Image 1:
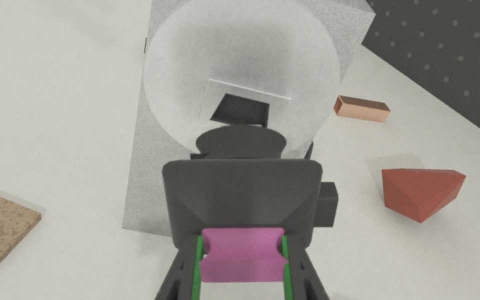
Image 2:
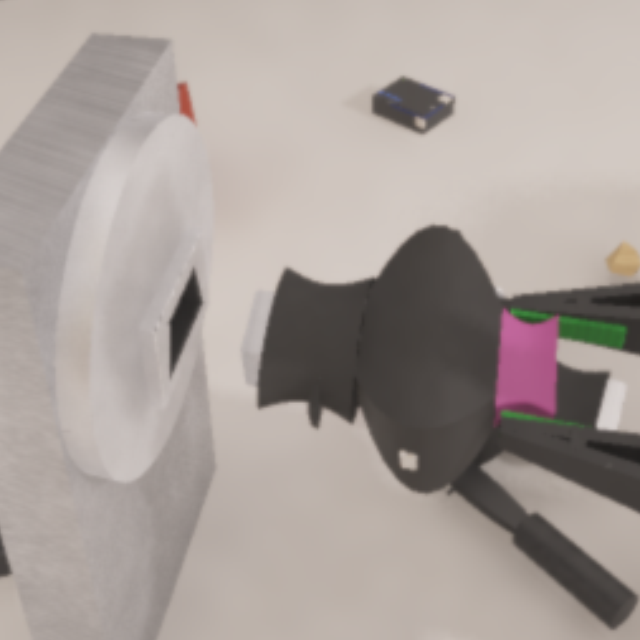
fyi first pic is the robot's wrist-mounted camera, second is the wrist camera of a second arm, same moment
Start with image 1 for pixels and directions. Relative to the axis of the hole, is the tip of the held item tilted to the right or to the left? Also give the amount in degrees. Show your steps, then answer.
Tip at (241, 136)
50 mm back along its center line: (242, 211)
If it were straight, that would be at (240, 215)
The difference has a component of 1.9 px to the right
At about 2.66 px/mm, that's 1.9 / 2.66 = 0.7 mm
Its tail end leans asin(0.7 / 50) = 1° that way, so its tip points to the left
So: Left, 1°
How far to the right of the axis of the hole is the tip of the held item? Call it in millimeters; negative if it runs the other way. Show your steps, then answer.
Tip at (241, 136), hole at (243, 113)
Gap along the axis ≈ 19.4 mm
Pushed straight in, it lands at (241, 113)
Its miss has a component of 2.0 px to the left
Scale that way ≈ 1.94 px/mm
Offset = 2.0 / 1.94 = 1.0 mm
So: -1.0
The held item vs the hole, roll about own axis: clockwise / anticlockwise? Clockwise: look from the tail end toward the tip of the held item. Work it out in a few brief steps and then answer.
Across its tip, its midline runs from (216, 136) to (265, 135)
Matched to the hole, that would run from (217, 130) to (264, 141)
So it's rolled about 16° anticlockwise
So: Anticlockwise
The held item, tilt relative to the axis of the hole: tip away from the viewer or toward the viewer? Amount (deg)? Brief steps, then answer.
If it were straight, the held item would be seen about 37° from end-on
It's seen about 35° from end-on
Its tail end leans 37 - 35 = 2° toward the viewer, so its tip points away from the viewer
So: Away, 2°
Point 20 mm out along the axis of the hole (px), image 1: (243, 136)
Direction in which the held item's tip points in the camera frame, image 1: [-0.01, -0.60, 0.80]
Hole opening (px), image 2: (184, 316)
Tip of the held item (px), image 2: (251, 332)
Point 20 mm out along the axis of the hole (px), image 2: (254, 328)
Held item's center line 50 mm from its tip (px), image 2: (442, 358)
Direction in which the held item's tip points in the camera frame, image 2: [-0.93, -0.06, 0.37]
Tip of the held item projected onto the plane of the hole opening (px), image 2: (183, 320)
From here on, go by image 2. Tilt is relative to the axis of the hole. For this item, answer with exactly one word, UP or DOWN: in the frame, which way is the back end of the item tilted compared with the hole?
UP
